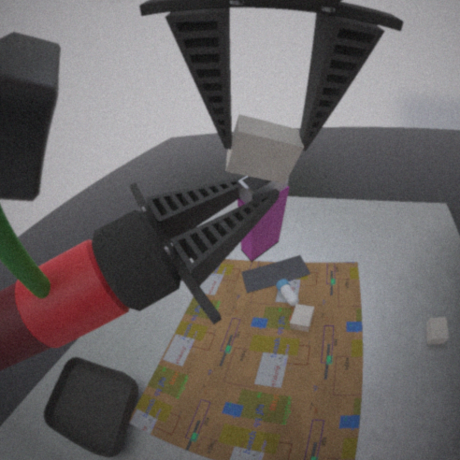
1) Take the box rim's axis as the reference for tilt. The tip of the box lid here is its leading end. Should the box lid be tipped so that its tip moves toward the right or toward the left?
Its tip should move toward the right.
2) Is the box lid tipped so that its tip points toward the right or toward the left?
Its tip points toward the left.
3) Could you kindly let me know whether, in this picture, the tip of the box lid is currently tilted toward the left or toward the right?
The tip is tilted toward the left.
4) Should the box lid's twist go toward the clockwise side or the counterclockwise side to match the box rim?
counterclockwise
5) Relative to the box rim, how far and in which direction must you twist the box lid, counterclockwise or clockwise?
Twist it 38° counterclockwise.
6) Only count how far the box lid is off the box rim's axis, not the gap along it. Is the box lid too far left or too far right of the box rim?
left
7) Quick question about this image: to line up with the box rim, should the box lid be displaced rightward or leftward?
It should be displaced rightward.
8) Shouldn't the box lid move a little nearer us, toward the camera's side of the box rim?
No
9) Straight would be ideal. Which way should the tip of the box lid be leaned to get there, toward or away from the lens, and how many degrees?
Away from the lens, 6°
